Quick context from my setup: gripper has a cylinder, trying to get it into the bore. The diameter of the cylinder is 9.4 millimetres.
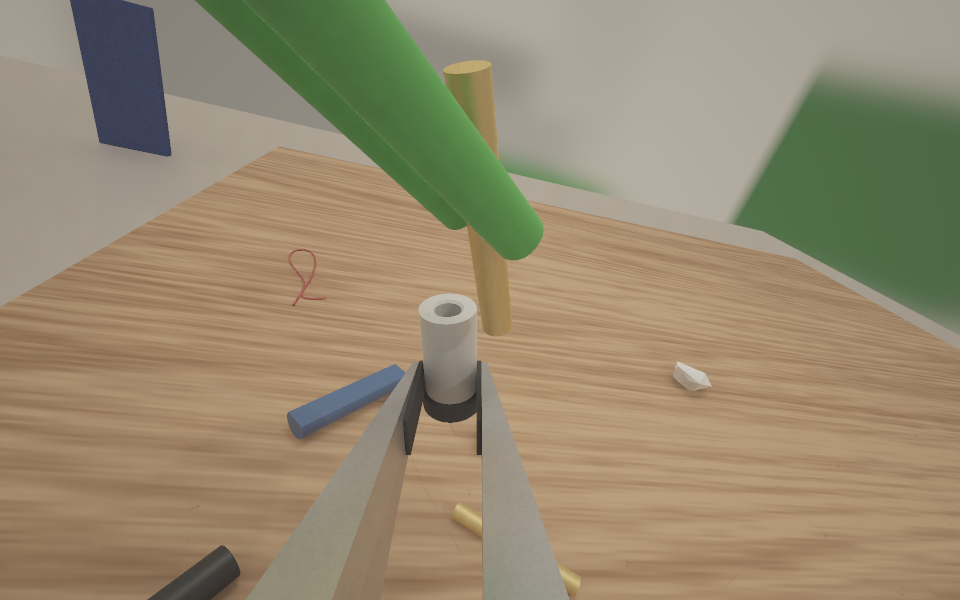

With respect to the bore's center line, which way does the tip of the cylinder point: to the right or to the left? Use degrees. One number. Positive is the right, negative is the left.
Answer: +7
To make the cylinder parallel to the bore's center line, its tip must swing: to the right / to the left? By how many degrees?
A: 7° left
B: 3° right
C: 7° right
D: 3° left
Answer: A
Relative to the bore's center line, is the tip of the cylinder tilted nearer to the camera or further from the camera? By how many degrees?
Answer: further, 12°
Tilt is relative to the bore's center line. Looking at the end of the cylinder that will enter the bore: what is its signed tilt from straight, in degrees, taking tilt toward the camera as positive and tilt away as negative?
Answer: -12°
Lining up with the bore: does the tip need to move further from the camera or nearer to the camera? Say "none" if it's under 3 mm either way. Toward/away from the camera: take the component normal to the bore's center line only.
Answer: further
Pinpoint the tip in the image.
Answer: (497, 325)
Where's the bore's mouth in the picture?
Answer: (447, 308)
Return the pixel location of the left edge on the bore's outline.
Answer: (433, 308)
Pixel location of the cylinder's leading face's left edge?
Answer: (482, 326)
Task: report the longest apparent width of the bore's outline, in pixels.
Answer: 28 px
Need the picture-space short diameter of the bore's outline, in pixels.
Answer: 14 px
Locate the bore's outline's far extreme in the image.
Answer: (448, 300)
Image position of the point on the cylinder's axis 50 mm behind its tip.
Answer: (479, 176)
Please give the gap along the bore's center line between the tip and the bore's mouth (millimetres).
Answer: 3.2 mm
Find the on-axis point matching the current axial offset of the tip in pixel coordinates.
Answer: (447, 300)
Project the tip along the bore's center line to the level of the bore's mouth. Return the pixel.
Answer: (497, 333)
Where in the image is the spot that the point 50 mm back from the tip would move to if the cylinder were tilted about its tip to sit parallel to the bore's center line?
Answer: (501, 161)
